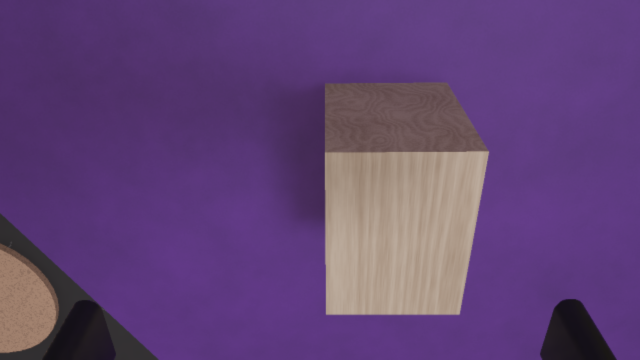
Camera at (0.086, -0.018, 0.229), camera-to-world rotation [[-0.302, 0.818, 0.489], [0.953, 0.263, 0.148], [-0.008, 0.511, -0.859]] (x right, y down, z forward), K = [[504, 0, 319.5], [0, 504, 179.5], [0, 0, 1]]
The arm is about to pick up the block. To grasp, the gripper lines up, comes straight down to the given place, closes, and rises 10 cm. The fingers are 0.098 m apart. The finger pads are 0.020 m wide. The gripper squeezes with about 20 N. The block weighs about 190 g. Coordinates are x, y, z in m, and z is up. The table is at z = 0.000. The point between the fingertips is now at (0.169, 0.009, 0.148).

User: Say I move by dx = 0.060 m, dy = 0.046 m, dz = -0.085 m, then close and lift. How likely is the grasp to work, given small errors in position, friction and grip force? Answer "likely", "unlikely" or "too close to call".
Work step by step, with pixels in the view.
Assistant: Open fingertips: (273, 296) and (494, 295)
Their height above the table: 0.063 m
Way in: clear.
The fingers overlap it by 0.007 m from their tips.
Width at the pads: 0.057 m
Once gripped, the pads press on it head-on.
Weight: about 190 g
Center of mass: (389, 193), 0.035 m horizontally from the middle of where it's gripped
The pads can hold that.
Answer: likely

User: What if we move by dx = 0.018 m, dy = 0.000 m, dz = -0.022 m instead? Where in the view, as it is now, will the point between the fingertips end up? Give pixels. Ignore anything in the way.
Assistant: (306, 309)
